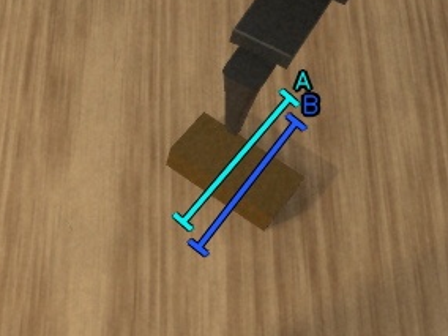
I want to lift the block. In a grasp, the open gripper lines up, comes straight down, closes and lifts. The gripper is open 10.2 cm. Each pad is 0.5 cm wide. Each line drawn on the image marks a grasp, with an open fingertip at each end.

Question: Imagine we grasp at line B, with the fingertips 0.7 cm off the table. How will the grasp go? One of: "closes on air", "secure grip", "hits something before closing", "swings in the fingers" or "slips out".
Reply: secure grip
